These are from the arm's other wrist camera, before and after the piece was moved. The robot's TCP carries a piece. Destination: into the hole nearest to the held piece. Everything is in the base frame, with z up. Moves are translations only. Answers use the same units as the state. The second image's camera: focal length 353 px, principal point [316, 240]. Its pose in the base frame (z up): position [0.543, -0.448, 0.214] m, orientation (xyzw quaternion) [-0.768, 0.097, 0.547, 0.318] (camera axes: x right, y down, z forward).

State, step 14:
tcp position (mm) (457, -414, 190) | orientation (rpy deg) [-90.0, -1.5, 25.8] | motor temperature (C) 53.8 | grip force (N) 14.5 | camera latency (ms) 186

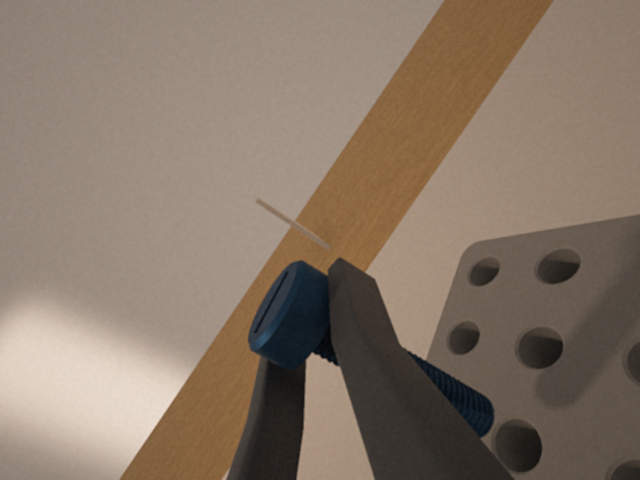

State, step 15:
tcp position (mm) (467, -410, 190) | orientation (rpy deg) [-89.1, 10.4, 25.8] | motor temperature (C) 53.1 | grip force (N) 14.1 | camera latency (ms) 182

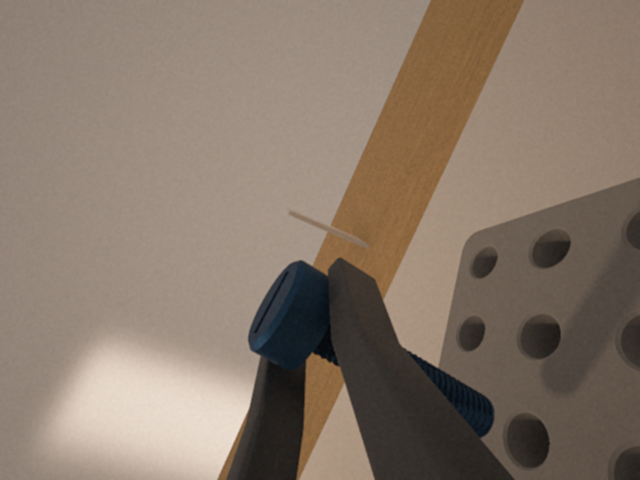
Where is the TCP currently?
(467, -410, 190)
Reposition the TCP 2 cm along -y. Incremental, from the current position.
(0, -20, 0)
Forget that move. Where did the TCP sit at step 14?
(457, -414, 190)
